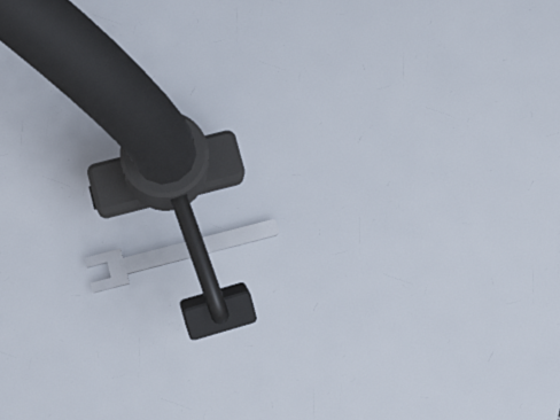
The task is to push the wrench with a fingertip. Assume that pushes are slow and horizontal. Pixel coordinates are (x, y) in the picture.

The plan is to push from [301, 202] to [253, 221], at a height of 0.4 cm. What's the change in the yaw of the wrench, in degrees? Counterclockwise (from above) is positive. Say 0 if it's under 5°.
0
